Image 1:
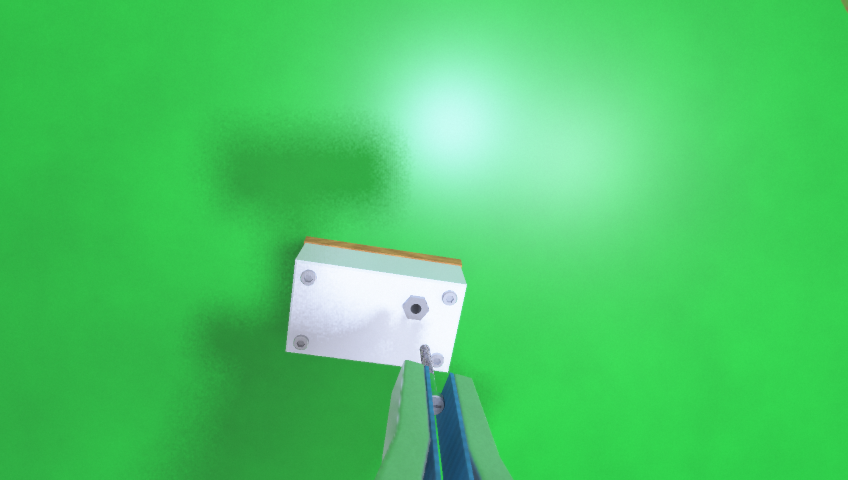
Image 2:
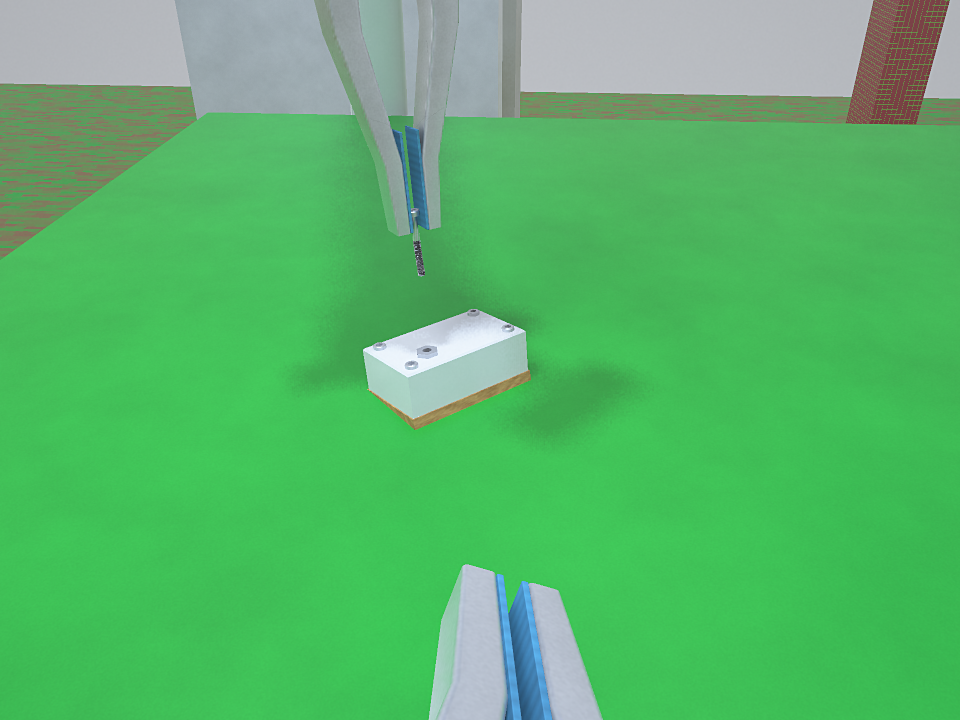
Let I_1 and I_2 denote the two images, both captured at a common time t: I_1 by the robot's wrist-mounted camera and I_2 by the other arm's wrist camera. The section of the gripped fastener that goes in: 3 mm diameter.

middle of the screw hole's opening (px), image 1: [415, 308]
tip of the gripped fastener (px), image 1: [424, 348]
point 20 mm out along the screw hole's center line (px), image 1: [417, 335]
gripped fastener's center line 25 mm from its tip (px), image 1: [432, 401]
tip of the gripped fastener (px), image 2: [421, 275]
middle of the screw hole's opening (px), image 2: [427, 350]
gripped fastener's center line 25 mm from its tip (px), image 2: [412, 214]
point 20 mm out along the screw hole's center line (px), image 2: [421, 306]
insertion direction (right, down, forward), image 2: [0.07, 0.89, 0.44]
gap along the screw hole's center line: 35 mm
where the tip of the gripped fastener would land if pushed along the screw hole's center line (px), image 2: [430, 353]
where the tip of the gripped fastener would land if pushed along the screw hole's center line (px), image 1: [419, 299]

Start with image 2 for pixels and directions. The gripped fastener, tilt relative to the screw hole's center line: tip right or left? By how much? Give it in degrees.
right, 1.7 degrees

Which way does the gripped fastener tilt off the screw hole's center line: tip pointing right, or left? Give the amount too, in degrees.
right, 1.7 degrees

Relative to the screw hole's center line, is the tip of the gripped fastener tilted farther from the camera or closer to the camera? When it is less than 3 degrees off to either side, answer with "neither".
neither

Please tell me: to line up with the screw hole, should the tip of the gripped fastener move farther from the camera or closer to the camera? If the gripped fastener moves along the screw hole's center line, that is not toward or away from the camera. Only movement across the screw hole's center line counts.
farther

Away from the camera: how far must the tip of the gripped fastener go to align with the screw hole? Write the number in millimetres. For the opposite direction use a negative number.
4
